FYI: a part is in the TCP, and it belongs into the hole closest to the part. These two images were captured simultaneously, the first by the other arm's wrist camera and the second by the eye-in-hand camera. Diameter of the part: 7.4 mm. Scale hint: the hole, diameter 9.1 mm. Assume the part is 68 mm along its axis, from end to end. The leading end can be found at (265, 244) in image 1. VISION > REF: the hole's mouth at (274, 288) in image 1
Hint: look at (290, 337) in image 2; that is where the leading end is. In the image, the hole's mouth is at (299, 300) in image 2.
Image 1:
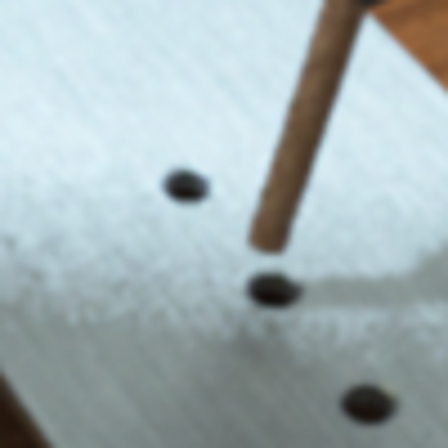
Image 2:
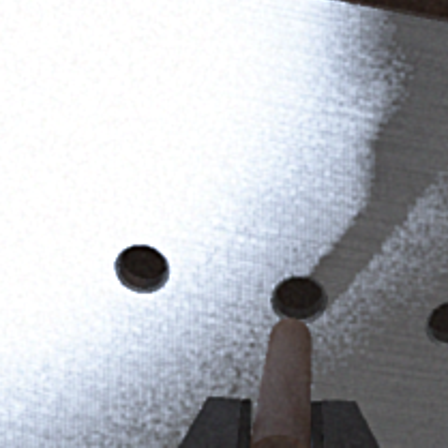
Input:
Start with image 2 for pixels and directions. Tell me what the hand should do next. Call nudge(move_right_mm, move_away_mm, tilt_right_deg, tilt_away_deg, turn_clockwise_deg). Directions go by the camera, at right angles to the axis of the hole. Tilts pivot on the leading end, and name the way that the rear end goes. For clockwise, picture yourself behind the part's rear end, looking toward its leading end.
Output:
nudge(1.6, -2.1, 1, 15, 0)
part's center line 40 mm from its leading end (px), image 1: (333, 40)
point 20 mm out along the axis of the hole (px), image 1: (285, 206)
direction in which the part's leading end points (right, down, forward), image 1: [-0.20, 0.73, 0.65]
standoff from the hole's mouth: 11.1 mm
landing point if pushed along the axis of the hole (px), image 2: (290, 309)
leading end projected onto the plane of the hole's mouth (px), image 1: (259, 288)
